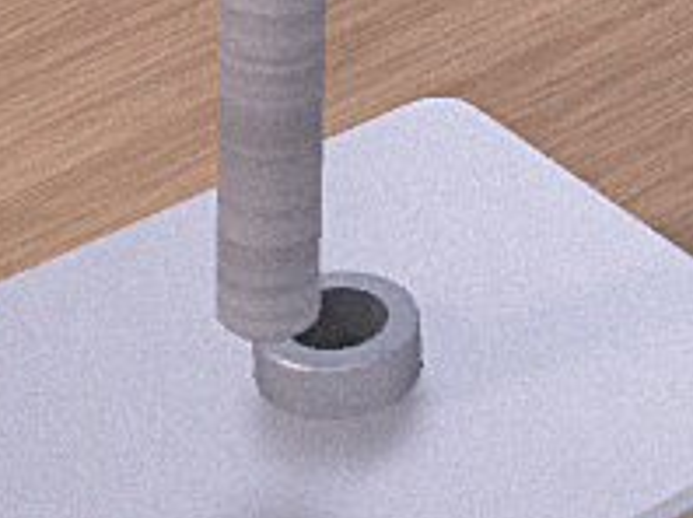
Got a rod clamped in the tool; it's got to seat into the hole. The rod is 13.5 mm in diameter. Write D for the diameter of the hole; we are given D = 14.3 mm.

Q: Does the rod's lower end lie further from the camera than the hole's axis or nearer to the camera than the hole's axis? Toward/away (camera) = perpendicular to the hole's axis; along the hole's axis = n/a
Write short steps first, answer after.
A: Bottom at (267,323), hole at (335,318)
Gap along the axis ≈ 8.1 mm
Pushed straight in, it lands at (271,373)
Its miss has a component of 47.9 px nearer to the camera
Scale that way ≈ 4.48 px/mm
Offset = 47.9 / 4.48 = 10.7 mm
Final answer: nearer
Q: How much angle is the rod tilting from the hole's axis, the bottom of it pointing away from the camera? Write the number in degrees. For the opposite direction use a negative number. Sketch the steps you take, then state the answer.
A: If it were straight, the rod would be seen about 54° from end-on
It's seen about 57° from end-on
Its top leans 57 - 54 = 3° further from the camera, so its bottom points nearer to the camera
Final answer: -3
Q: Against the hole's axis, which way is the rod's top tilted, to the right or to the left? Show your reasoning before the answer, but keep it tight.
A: Bottom at (267,323)
30 mm back along its center line: (270,123)
If it were straight, that would be at (251,130)
The difference has a component of 19.9 px to the right
At about 7.96 px/mm, that's 19.9 / 7.96 = 2.5 mm
Its top leans asin(2.5 / 30) = 5° that way, so its bottom points to the left
Final answer: right
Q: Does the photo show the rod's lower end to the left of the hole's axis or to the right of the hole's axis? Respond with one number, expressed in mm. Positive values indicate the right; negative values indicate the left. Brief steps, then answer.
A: Bottom at (267,323), hole at (335,318)
Gap along the axis ≈ 8.1 mm
Pushed straight in, it lands at (271,373)
Its miss has a component of 68.0 px to the left
Scale that way ≈ 7.59 px/mm
Offset = 68.0 / 7.59 = 9.0 mm
Final answer: -9.0
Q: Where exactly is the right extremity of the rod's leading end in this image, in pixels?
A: (303,322)
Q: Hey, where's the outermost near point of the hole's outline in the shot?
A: (338,349)
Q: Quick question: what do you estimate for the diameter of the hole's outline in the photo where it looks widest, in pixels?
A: 106 px
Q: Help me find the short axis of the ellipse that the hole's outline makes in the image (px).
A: 62 px
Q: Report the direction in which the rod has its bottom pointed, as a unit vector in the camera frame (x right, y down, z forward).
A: [-0.08, 0.92, 0.39]
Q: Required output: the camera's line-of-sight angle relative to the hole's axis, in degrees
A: 54°
